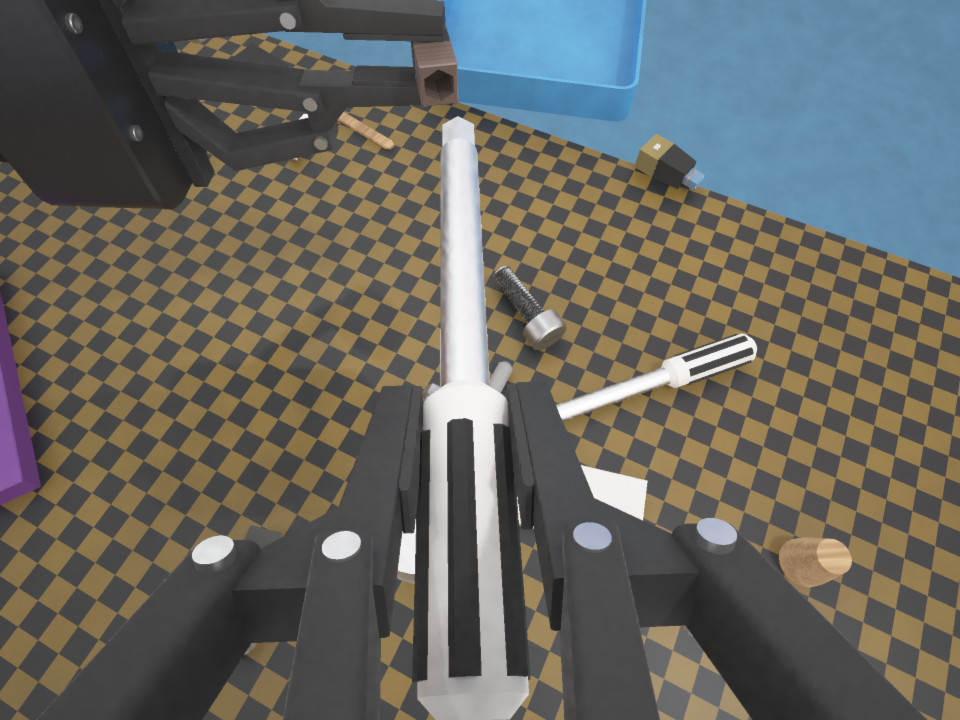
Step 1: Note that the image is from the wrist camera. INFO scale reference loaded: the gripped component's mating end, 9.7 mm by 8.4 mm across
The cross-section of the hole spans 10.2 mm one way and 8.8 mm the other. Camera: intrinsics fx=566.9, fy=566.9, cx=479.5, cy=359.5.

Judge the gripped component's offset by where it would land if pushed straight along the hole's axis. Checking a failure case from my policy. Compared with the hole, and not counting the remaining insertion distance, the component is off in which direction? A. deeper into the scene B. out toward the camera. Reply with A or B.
B

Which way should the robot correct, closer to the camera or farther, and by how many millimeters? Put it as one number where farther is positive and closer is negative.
+1.1 mm

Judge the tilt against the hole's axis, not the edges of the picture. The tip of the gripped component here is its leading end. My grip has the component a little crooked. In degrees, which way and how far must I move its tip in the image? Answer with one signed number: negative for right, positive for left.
9°

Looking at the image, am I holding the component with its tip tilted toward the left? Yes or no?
No

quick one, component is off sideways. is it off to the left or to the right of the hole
to the right

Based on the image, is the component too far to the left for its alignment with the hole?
No
